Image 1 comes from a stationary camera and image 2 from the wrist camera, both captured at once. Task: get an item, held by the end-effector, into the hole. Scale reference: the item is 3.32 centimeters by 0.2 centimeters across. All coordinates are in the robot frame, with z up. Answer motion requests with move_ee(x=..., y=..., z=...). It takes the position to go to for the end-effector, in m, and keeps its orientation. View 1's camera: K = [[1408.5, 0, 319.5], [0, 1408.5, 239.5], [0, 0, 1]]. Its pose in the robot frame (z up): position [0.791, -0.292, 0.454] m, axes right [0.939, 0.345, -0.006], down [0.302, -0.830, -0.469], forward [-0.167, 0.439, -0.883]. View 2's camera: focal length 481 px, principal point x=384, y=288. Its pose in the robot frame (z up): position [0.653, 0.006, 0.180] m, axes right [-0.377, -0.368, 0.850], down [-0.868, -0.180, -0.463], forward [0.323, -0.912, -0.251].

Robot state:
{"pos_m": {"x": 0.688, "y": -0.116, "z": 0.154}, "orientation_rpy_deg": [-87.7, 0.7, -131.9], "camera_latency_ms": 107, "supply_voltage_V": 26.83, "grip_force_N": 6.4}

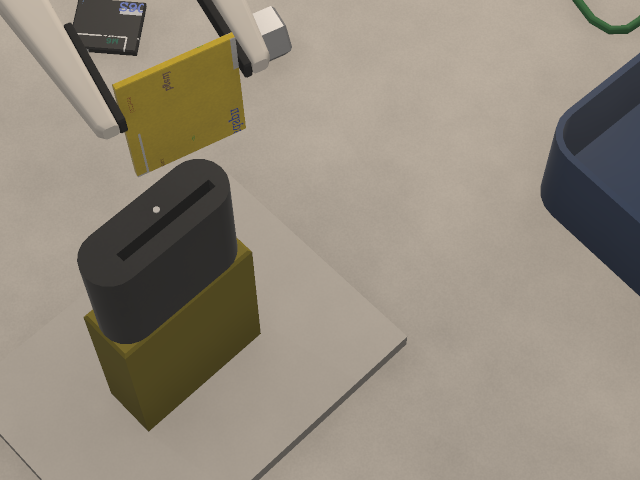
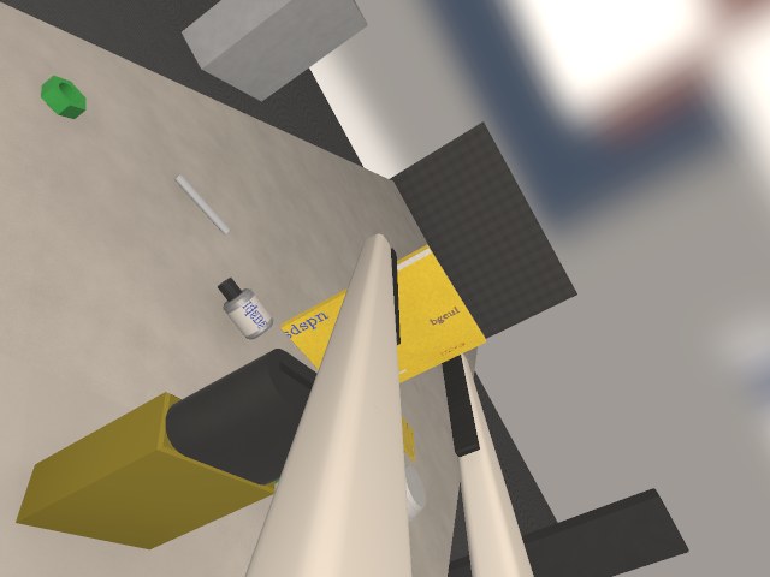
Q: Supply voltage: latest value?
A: 26.83 V

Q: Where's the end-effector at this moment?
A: {"x": 0.688, "y": -0.116, "z": 0.154}

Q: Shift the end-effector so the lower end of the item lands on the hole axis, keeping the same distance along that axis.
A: move_ee(x=0.687, y=-0.133, z=0.154)
